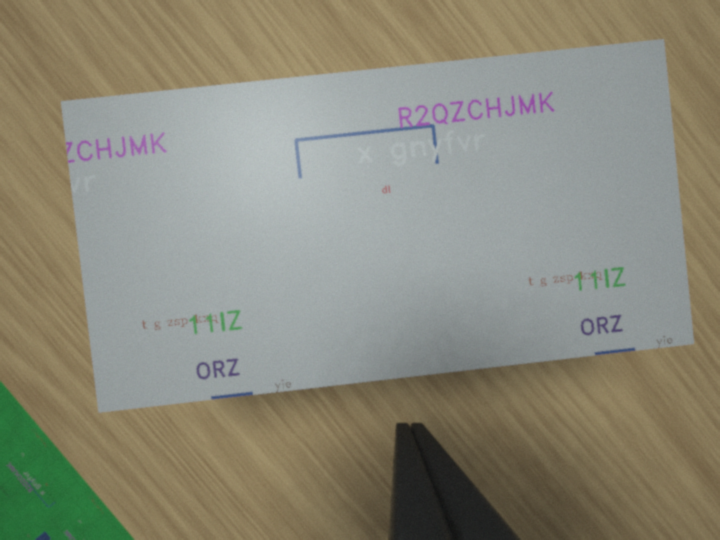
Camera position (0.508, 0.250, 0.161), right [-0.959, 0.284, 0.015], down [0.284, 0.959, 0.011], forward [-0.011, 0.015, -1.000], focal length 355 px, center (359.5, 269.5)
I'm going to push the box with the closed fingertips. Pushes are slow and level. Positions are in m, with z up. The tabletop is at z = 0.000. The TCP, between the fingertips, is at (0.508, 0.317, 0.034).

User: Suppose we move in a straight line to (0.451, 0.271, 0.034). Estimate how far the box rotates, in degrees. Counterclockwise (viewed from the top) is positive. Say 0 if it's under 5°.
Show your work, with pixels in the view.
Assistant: The push goes from (408, 444) to (524, 277).
In the view, it goes mostly up.
The center of mass is at (376, 234).
The push's line passes right of the center of mass.
Pushing up, right of the center of mass, turns it counterclockwise.
Answer: 19

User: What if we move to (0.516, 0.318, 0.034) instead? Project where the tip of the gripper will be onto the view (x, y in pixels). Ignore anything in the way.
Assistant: (388, 454)

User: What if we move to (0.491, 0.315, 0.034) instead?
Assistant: (451, 425)
